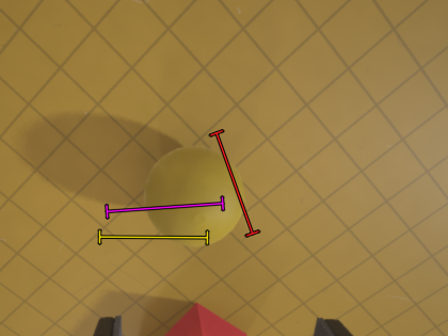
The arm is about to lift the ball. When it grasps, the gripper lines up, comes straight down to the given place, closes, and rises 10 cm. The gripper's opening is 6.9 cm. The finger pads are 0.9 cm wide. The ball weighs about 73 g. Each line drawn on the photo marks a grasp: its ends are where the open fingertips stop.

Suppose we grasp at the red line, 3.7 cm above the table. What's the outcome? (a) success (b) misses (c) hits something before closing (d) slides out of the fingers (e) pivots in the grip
d
